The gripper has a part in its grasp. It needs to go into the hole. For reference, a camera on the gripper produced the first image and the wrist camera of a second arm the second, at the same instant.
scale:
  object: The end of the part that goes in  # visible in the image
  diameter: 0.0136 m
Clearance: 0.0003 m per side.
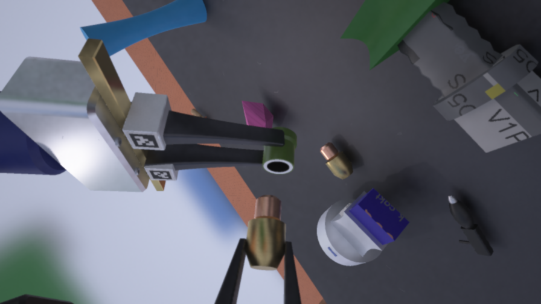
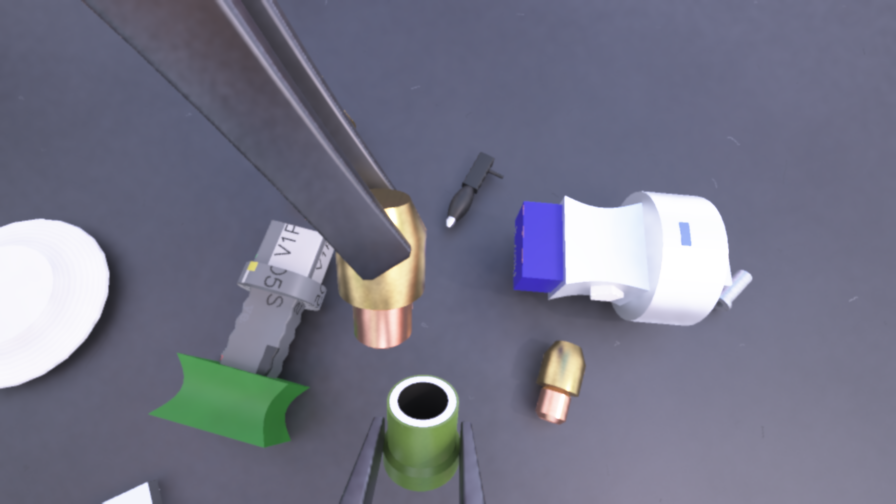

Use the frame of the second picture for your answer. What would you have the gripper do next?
Shift the part 10.1 mm to the right and 4.1 mm further from the camera. Then guide it straight in.
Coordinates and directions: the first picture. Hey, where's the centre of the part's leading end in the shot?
(269, 198)
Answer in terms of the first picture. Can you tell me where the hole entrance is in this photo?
(278, 166)
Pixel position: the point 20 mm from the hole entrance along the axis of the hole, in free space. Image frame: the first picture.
(276, 197)
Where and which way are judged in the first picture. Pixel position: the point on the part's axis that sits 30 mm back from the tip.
(264, 257)
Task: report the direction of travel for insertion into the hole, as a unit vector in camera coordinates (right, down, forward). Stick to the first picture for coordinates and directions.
[0.07, -0.84, 0.53]
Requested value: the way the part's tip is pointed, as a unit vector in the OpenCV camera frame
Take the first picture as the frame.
[0.07, -0.84, 0.53]
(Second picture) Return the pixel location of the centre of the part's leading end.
(383, 336)
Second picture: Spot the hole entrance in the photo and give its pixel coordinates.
(423, 400)
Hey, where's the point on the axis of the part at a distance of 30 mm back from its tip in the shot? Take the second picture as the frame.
(380, 219)
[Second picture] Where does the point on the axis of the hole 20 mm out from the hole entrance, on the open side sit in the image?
(424, 341)
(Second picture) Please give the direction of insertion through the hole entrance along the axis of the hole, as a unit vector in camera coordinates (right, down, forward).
[-0.05, 0.90, 0.44]
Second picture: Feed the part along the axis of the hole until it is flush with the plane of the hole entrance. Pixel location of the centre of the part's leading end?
(385, 412)
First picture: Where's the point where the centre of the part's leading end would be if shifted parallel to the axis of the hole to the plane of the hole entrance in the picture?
(272, 158)
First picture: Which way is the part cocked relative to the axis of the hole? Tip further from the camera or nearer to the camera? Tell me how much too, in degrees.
0°
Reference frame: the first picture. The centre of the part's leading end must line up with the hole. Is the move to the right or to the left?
Right
